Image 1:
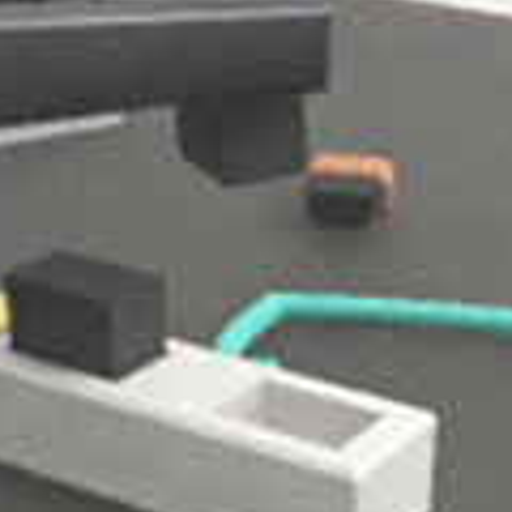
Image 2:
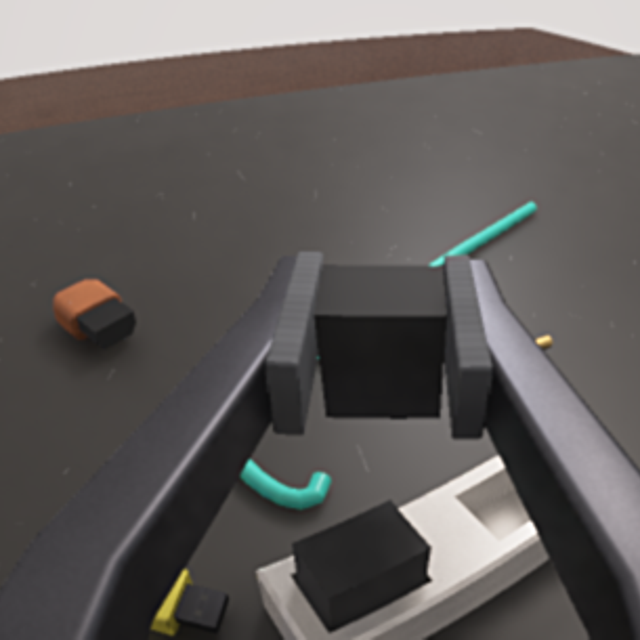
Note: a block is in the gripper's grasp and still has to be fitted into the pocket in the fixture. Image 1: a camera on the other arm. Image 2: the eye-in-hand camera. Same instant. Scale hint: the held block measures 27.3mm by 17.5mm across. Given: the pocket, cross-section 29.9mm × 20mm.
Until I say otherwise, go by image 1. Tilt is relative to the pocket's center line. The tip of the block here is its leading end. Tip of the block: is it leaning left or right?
Right.
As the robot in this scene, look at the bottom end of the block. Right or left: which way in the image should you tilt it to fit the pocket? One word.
left
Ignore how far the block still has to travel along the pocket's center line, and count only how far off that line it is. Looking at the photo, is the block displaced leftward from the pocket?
Yes
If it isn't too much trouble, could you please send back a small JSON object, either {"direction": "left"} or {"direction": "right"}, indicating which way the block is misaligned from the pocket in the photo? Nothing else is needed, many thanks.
{"direction": "left"}
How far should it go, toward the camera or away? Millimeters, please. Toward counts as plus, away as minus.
+37.4 mm
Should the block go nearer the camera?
Yes
